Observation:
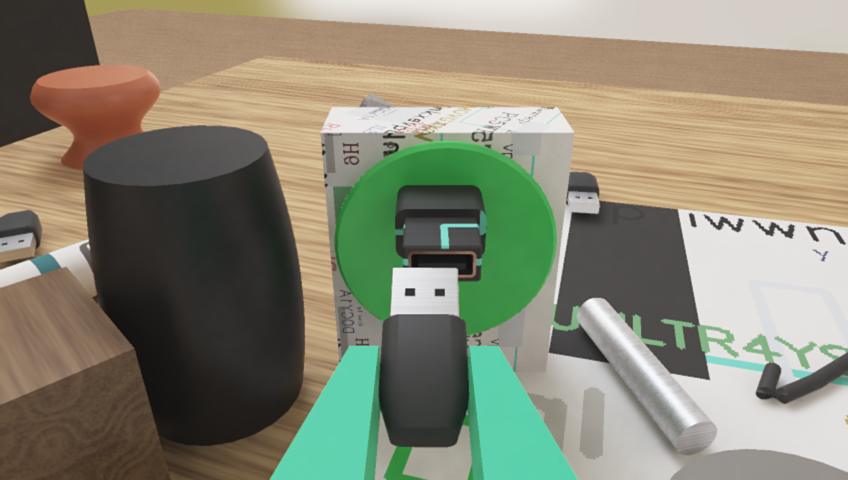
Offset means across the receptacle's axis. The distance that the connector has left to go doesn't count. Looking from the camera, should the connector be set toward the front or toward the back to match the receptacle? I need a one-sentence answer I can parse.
It should be set toward the back.
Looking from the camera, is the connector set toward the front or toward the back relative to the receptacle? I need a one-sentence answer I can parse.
It is set toward the front.
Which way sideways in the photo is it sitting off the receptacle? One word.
left
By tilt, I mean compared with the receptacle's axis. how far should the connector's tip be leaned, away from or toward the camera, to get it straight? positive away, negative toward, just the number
+21°
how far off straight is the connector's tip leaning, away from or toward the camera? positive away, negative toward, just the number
-21°
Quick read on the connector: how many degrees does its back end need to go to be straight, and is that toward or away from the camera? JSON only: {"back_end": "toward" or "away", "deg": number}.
{"back_end": "toward", "deg": 21}
